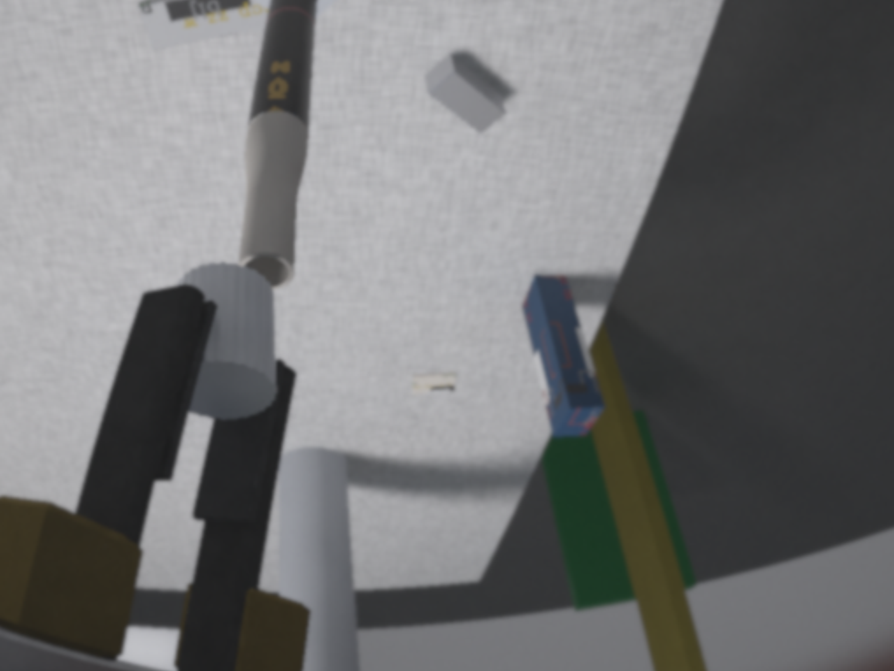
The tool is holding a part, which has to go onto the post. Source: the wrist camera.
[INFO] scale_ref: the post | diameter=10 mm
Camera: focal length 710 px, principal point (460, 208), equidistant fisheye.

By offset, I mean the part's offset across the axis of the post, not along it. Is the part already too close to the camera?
Yes

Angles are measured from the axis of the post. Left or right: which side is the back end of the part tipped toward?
Right

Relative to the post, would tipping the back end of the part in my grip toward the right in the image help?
No

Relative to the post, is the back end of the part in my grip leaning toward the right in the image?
Yes

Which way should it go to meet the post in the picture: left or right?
Right

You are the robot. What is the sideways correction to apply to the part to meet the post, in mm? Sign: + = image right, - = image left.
+6.5 mm

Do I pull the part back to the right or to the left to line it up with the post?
right
